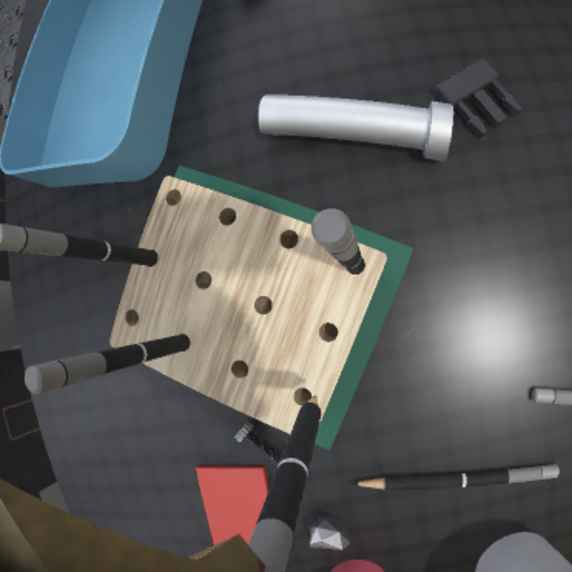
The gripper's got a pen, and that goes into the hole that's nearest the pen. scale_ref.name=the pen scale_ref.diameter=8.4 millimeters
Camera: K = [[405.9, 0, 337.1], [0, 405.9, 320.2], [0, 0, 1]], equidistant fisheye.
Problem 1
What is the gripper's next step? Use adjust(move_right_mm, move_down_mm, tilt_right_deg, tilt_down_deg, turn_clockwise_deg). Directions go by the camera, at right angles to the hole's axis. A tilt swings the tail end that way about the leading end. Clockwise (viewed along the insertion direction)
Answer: adjust(-9.3, 5.9, -3, -5, 0)
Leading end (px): (315, 395)
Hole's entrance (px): (302, 396)
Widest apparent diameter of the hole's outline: 19 px
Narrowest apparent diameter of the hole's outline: 18 px
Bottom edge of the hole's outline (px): (302, 405)
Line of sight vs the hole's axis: 18°
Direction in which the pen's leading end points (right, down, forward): [0.04, -0.14, 0.99]
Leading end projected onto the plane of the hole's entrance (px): (321, 385)
